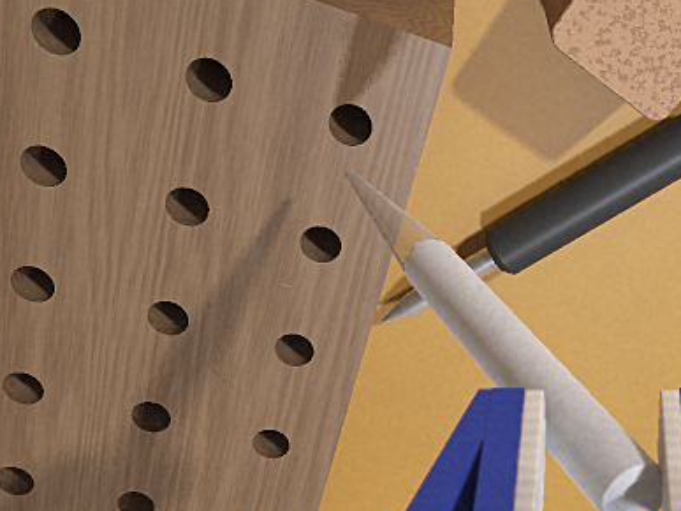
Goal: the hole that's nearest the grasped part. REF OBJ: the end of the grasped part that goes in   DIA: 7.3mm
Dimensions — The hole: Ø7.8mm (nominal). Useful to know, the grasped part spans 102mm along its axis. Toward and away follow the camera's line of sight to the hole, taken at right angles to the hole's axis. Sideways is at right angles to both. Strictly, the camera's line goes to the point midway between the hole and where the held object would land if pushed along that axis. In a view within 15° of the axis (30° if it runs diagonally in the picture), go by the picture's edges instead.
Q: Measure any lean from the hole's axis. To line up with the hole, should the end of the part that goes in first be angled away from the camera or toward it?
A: toward
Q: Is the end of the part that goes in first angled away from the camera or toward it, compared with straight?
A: away
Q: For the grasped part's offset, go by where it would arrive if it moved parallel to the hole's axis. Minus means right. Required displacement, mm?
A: 2 mm
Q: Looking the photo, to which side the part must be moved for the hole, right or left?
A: Left
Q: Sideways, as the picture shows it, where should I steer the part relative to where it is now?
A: Further left
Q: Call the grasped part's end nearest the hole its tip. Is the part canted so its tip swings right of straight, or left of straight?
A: Left
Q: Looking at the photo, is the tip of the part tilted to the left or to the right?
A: To the left.
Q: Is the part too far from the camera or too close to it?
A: Too far from the camera, by 3 mm.
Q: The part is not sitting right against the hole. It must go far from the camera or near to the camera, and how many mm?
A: Near to the camera, by 3 mm.
